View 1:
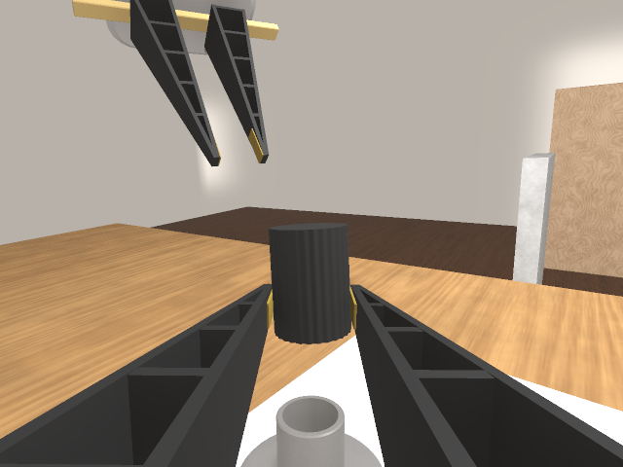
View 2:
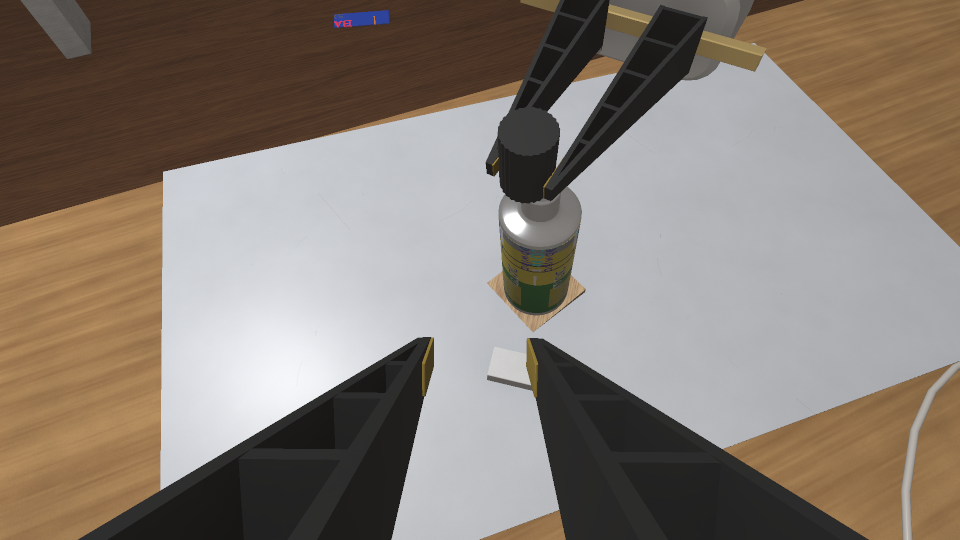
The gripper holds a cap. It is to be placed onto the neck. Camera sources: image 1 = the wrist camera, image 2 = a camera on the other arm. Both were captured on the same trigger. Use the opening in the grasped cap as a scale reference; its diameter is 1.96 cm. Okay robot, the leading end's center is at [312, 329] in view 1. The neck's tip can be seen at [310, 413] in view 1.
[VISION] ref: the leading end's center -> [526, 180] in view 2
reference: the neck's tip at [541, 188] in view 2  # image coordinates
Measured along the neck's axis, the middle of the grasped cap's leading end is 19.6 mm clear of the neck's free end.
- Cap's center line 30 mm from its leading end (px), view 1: [308, 231]
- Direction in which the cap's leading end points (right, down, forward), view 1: [0.05, 0.99, 0.10]
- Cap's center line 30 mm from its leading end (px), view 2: [528, 133]
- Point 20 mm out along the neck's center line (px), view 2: [542, 160]
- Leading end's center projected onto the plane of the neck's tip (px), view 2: [526, 206]
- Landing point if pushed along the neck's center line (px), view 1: [313, 389]
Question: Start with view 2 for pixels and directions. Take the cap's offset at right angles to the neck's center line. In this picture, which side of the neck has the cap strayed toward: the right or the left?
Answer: It has strayed toward the left.
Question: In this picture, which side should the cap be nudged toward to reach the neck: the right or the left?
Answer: It should be nudged toward the right.
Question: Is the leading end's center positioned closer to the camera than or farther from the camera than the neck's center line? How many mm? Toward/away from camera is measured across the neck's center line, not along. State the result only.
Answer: Closer, 10.8 mm
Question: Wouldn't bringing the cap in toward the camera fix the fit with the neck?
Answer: No
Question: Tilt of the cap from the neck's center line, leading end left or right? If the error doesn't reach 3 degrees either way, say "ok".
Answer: ok
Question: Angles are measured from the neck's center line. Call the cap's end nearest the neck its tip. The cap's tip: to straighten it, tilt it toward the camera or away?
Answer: Toward, by 2°.
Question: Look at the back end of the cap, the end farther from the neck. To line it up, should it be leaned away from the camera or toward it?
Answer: Away
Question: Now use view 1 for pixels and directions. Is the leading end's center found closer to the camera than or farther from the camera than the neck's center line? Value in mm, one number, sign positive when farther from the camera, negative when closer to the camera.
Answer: 12.6
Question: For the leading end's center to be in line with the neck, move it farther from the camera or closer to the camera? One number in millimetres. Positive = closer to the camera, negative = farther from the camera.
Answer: 12.6
